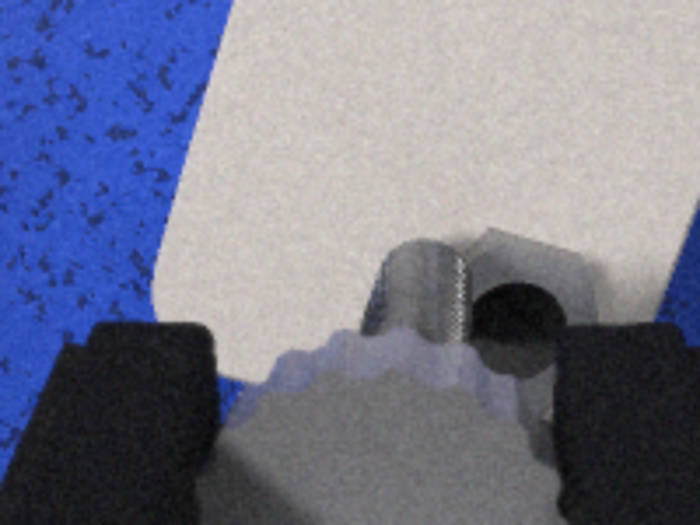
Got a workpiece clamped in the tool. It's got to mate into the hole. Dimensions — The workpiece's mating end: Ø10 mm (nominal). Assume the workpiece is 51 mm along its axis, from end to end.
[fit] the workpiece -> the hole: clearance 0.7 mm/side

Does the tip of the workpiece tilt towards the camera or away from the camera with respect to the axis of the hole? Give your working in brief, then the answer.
Tip at [424, 283]
30 mm back along its center line: [403, 404]
If it were straight, that would be at [457, 408]
The difference has a component of 19.5 px towards the camera
At about 11.48 px/mm, that's 19.5 / 11.48 = 1.7 mm
Its tail end leans asin(1.7 / 30) = 3° that way, so its tip points away from the camera
=> away
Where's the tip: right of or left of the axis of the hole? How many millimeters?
left, 7.1 mm
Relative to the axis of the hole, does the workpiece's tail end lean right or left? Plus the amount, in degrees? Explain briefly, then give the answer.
Tip at [424, 283]
30 mm back along its center line: [403, 404]
If it were straight, that would be at [457, 408]
The difference has a component of 49.0 px left
At about 12.77 px/mm, that's 49.0 / 12.77 = 3.8 mm
Its tail end leans asin(3.8 / 30) = 7° that way, so its tip points right
=> left, 7°
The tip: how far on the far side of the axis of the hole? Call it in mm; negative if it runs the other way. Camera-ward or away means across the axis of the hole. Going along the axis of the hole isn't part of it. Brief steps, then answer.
Tip at [424, 283], hole at [514, 332]
Gap along the axis ≈ 3.5 mm
Pushed straight in, it lands at [421, 271]
Its miss has a component of 87.7 px towards the camera
Scale that way ≈ 8.85 px/mm
Offset = 87.7 / 8.85 = 9.9 mm
=> -9.9
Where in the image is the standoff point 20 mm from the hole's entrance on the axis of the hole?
[548, 412]
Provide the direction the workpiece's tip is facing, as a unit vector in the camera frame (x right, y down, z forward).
[0.05, -0.18, 0.98]
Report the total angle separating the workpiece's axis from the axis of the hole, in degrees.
8°
